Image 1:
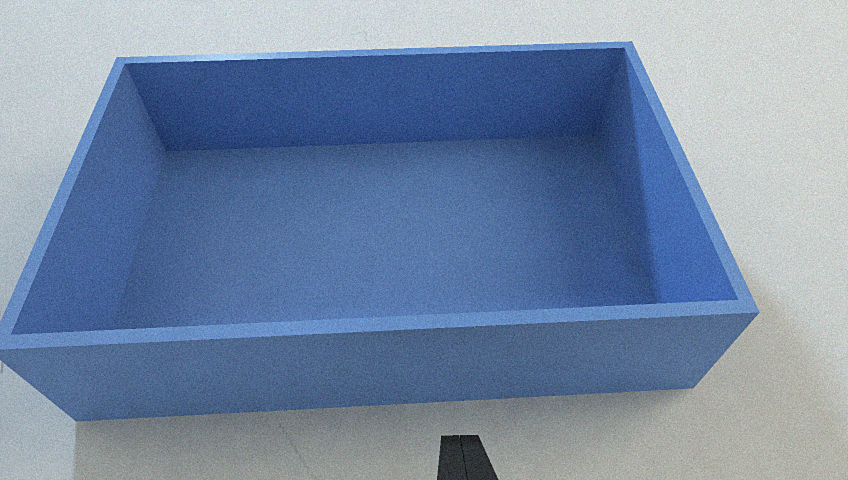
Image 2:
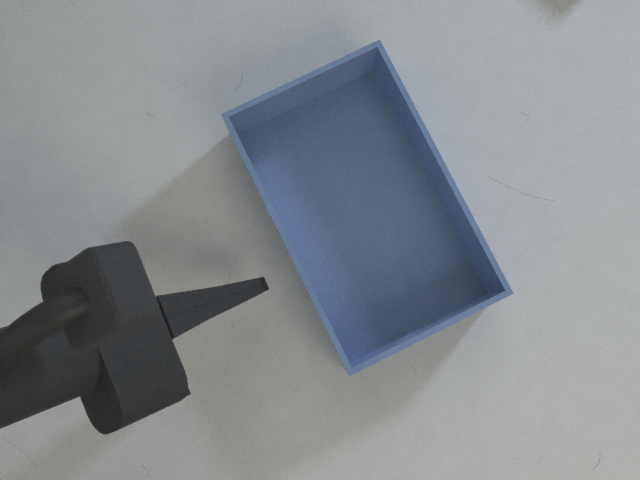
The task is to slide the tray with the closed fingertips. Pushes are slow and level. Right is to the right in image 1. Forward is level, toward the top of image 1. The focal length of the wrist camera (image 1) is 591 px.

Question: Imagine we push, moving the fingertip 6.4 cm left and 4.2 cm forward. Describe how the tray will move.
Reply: It slides, and turns clockwise by about 15° (seen from above).

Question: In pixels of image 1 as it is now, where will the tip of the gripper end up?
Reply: (238, 319)

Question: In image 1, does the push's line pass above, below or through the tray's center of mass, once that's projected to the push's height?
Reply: Below it
